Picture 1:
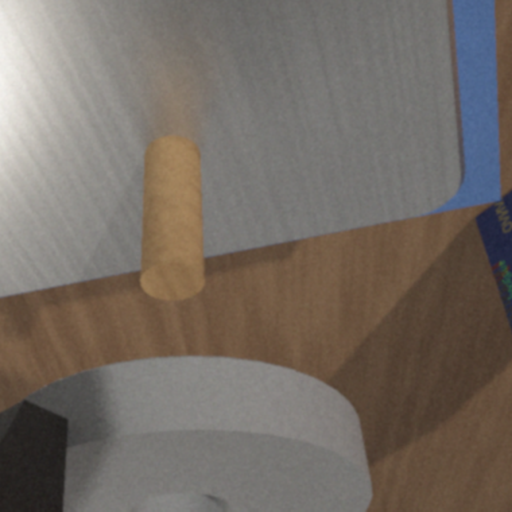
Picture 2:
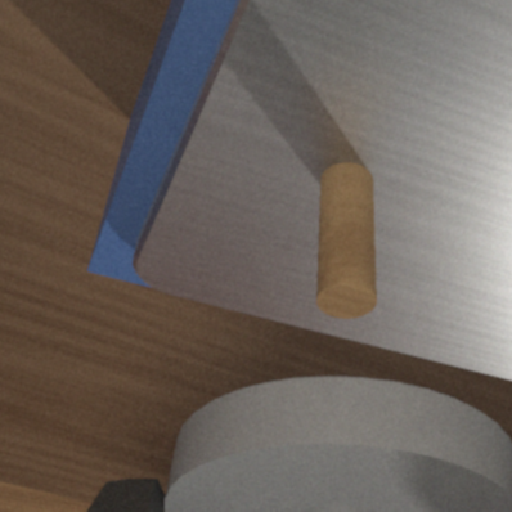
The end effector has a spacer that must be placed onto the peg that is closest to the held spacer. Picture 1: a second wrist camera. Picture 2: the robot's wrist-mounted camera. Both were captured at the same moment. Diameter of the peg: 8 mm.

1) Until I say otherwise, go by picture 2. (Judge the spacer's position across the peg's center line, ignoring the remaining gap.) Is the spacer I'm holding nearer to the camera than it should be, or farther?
It's farther than it should be.
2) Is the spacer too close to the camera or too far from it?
Too far
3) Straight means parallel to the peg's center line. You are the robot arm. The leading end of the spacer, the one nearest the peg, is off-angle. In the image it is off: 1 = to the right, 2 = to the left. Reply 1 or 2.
1
